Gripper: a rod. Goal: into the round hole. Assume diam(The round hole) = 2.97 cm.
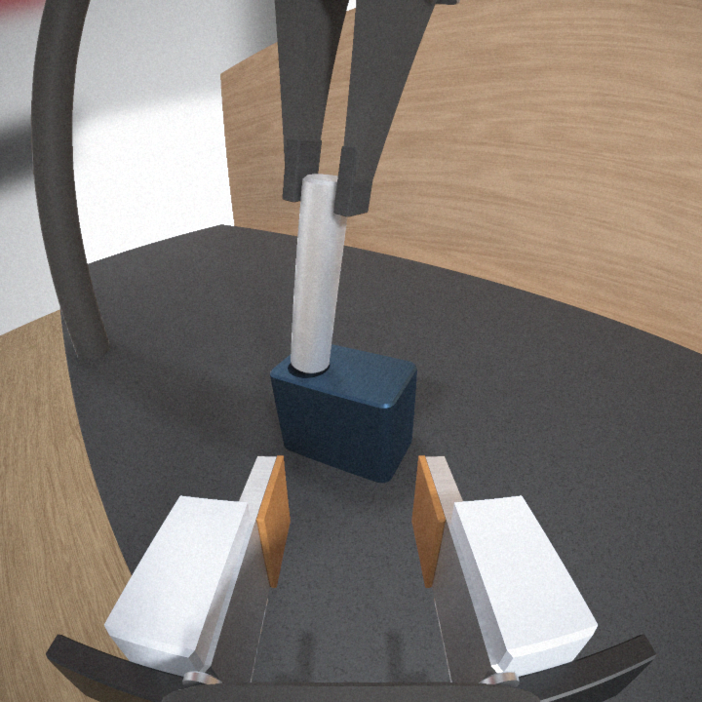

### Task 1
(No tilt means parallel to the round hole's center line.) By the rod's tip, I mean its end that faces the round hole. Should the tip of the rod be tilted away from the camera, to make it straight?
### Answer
No
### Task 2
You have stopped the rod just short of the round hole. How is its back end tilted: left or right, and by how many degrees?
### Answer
Right, 9°
